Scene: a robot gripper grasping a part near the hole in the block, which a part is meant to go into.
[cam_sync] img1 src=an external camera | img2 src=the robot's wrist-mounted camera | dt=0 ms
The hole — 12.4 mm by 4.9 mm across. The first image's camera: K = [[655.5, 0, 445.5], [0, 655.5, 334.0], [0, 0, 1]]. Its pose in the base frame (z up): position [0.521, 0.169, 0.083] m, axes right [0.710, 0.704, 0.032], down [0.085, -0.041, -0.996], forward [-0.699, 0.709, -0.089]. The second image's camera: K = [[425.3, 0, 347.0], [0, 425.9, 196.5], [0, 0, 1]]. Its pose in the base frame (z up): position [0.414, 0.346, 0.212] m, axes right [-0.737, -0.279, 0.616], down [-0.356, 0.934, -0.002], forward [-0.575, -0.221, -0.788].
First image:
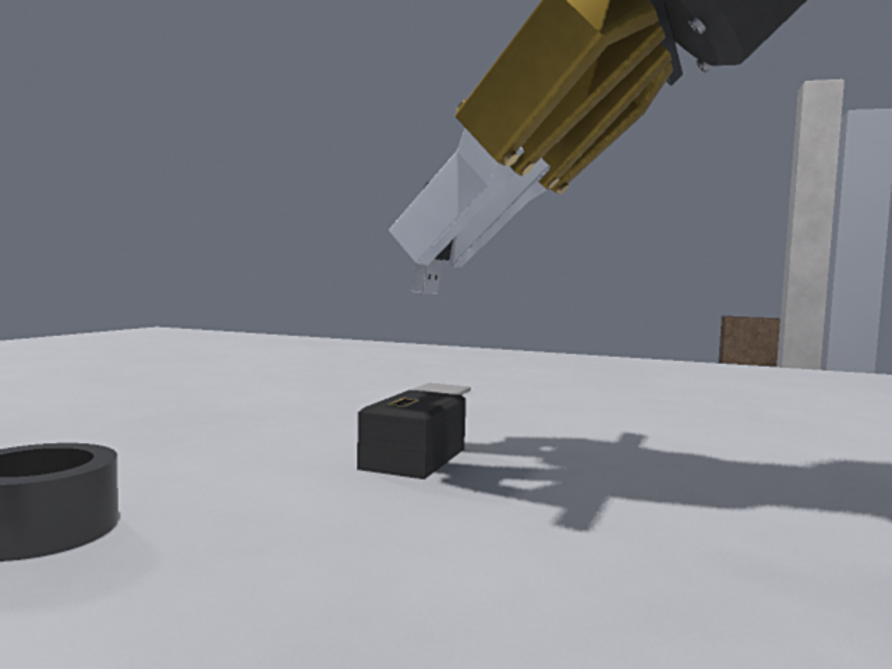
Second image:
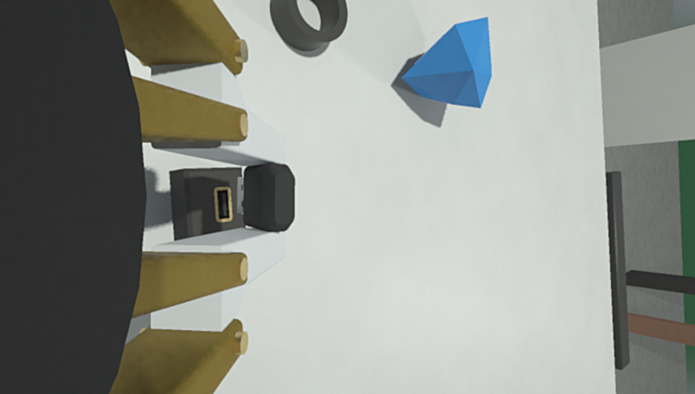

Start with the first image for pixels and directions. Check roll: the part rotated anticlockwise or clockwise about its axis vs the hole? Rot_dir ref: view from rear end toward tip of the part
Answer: Clockwise

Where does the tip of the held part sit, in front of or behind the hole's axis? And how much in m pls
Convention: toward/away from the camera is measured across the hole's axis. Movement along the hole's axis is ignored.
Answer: In front, 0.0071 m

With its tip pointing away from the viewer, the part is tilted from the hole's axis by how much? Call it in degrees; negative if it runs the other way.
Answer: 1.8
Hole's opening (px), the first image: (403, 402)
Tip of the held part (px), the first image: (424, 292)
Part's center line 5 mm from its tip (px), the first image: (426, 278)
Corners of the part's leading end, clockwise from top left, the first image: (410, 291), (426, 291), (437, 294), (422, 293)
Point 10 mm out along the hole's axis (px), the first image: (404, 374)
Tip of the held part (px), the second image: (243, 195)
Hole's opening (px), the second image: (223, 204)
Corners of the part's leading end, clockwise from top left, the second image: (237, 177), (250, 177), (250, 213), (236, 213)
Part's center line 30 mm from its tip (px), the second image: (276, 197)
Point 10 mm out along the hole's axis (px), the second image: (232, 204)
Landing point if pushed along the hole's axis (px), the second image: (202, 195)
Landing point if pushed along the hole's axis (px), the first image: (421, 406)

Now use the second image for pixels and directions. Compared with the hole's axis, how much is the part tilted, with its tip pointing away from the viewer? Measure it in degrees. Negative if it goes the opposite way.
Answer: 7.3

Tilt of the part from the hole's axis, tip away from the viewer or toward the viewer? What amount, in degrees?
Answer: Away, 7.3°
